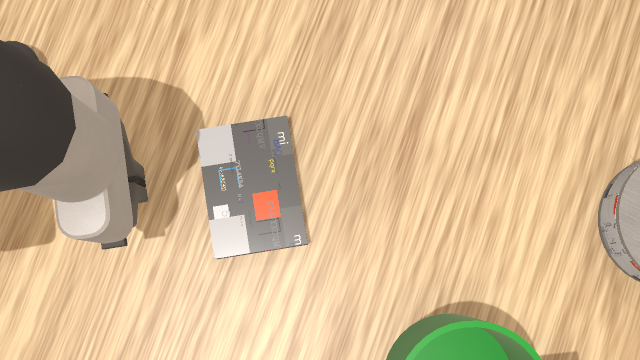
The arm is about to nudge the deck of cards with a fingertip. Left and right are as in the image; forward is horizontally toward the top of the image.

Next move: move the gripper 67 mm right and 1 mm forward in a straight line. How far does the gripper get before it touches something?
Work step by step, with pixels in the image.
Path of the gripper's tip: (134, 185) to (239, 184)
Height above the table: 9 mm to 9 mm
After 39 mm, a finger hits the deck of cards at (203, 196).
Answer: About 39 mm
